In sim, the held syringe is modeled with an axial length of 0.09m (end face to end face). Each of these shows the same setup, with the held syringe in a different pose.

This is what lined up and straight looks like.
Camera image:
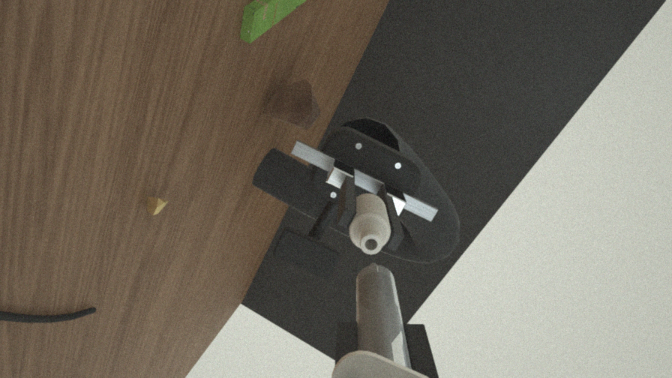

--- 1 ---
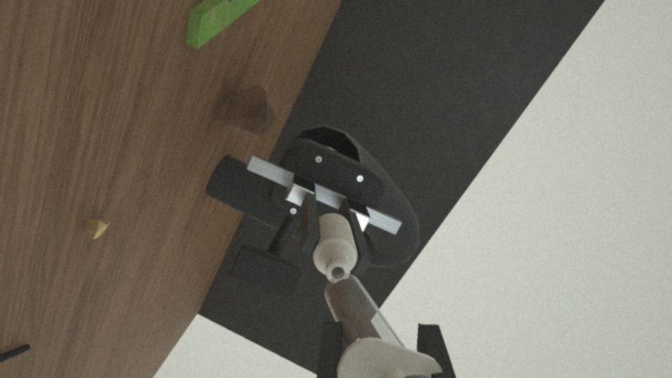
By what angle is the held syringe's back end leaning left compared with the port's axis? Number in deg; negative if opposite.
-9
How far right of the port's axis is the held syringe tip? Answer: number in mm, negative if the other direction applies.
-1.3
